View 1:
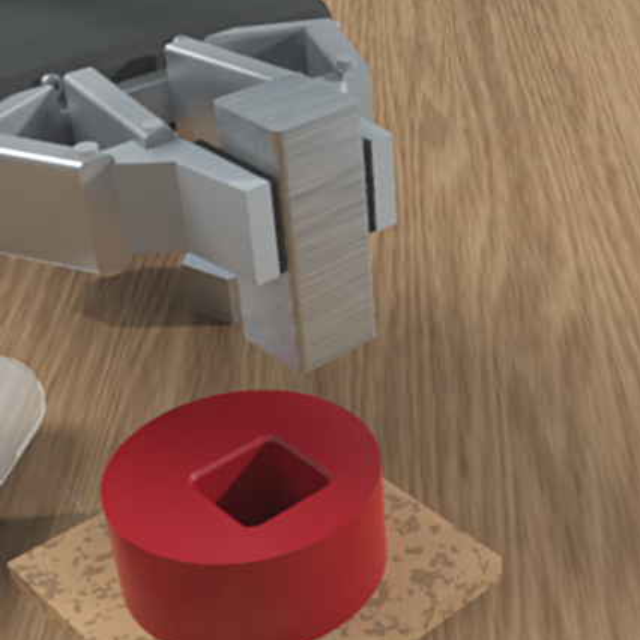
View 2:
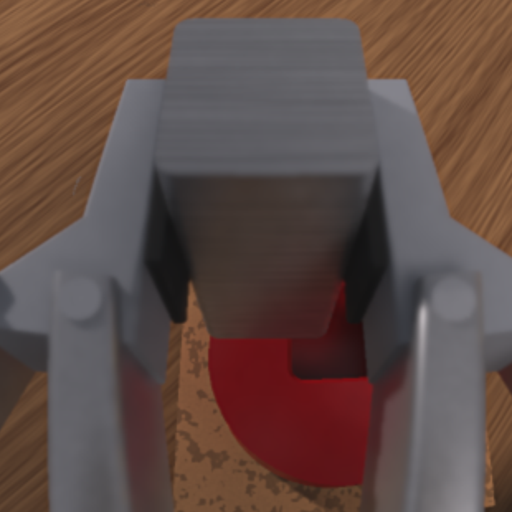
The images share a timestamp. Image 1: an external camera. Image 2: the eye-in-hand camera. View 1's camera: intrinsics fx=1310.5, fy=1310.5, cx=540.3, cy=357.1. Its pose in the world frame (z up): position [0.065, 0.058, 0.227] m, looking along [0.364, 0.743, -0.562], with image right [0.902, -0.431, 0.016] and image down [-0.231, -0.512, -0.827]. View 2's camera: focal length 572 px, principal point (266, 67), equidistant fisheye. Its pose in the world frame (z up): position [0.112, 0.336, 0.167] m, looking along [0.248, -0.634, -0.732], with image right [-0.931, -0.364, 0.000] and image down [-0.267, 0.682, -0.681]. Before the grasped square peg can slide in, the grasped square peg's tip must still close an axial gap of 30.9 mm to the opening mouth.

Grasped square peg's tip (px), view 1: (310, 335)
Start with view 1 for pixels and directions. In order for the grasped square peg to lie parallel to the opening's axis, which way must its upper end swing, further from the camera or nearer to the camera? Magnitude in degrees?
0°
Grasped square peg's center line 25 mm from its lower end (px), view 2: (266, 223)
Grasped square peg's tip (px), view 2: (266, 284)
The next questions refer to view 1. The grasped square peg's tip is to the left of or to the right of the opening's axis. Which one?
Right
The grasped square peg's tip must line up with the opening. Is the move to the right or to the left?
Left
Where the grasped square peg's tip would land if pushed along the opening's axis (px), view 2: (266, 330)
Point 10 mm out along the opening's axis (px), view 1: (255, 444)
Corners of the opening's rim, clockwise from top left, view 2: (290, 285), (386, 282), (395, 374), (292, 379)
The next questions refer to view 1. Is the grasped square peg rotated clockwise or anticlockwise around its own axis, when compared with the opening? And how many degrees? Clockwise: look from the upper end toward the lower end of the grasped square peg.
0°
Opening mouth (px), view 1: (260, 479)
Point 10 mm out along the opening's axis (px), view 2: (346, 317)
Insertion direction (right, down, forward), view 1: [-0.02, 0.83, 0.56]
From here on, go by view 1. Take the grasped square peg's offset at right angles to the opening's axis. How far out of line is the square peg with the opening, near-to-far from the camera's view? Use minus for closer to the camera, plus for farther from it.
+10 mm
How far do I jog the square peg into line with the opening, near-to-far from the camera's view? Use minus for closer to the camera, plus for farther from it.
-10 mm
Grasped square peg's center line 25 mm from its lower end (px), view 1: (300, 237)
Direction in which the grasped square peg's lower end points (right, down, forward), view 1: [-0.02, 0.83, 0.56]
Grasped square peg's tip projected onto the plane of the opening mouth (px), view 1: (321, 445)
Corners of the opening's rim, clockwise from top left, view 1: (186, 479), (270, 434), (334, 478), (249, 528)
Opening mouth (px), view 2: (341, 329)
